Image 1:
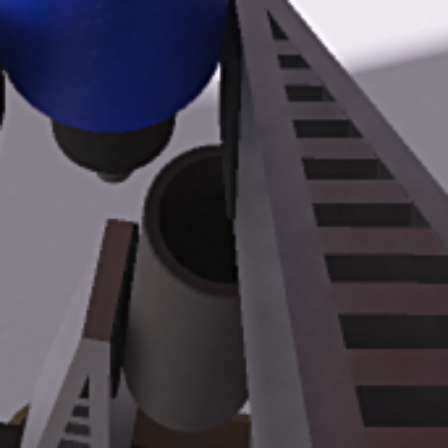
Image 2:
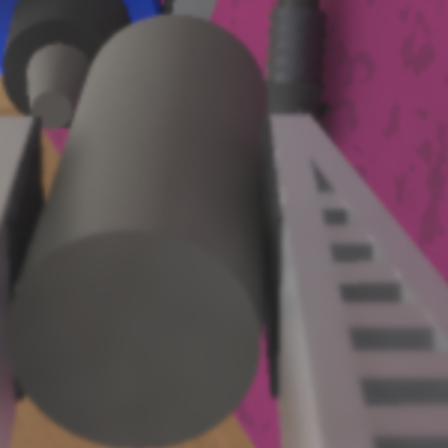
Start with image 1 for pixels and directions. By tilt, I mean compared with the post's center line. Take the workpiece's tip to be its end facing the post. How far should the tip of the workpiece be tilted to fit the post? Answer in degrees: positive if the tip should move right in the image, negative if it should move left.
-3°
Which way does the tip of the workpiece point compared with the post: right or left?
Right
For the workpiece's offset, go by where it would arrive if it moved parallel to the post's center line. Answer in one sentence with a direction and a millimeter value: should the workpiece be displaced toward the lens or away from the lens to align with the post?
It should be displaced 4.5 mm away from the lens.
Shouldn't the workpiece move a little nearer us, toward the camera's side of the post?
No
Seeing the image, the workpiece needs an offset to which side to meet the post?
The left
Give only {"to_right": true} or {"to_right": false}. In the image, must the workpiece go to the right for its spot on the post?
{"to_right": false}
